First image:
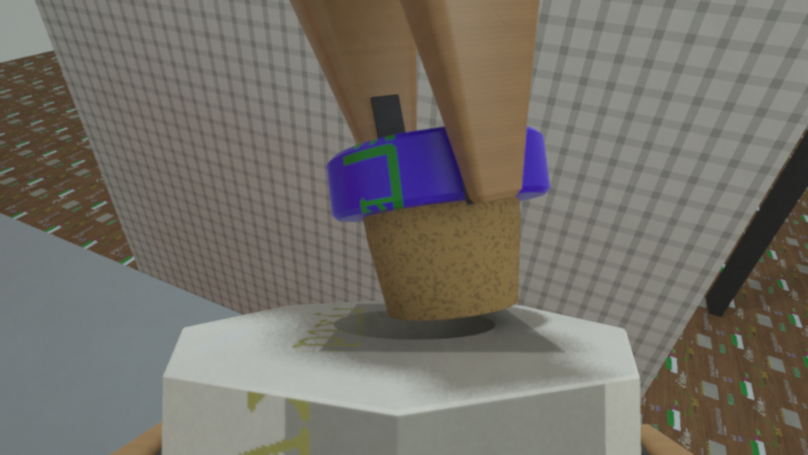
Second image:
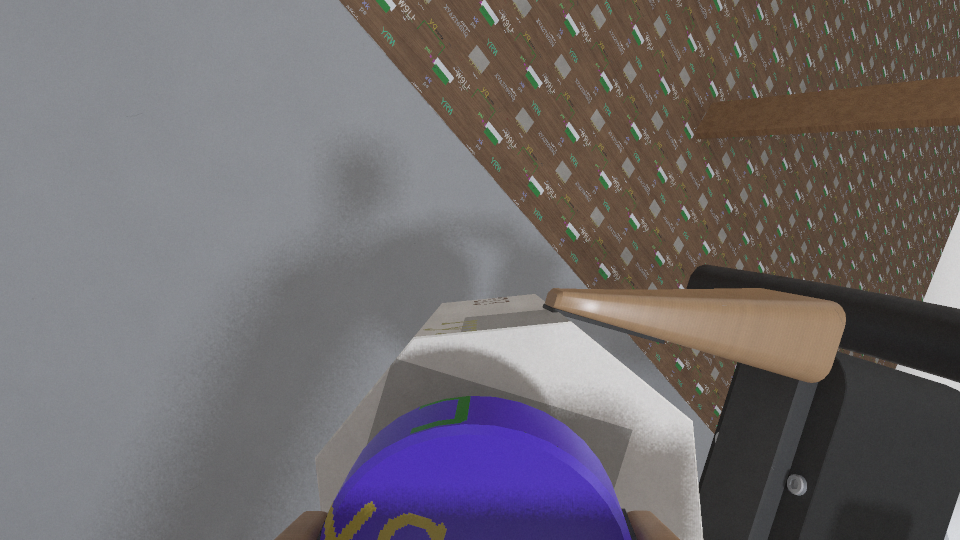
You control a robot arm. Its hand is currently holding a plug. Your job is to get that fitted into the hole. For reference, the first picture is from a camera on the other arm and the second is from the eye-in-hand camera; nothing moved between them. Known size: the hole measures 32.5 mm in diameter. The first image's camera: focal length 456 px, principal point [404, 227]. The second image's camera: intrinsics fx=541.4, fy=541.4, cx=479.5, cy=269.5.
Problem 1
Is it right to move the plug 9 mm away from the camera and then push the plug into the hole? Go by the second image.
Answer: Not yet. Tilt the plug's back end 2° right and 7° toward the camera, pivoting on its leading end. Then make that move, and slide it straight in.
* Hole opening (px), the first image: [414, 322]
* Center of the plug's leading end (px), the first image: [452, 306]
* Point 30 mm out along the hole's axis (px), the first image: [414, 174]
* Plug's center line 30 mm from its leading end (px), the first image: [434, 165]
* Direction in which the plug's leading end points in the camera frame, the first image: [0.12, 0.99, -0.03]
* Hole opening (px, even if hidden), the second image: [485, 498]
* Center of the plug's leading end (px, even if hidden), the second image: [483, 462]
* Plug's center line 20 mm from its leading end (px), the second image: [478, 524]
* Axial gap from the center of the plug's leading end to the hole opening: 3 mm
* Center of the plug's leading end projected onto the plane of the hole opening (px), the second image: [483, 457]
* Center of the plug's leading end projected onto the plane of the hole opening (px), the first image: [452, 319]
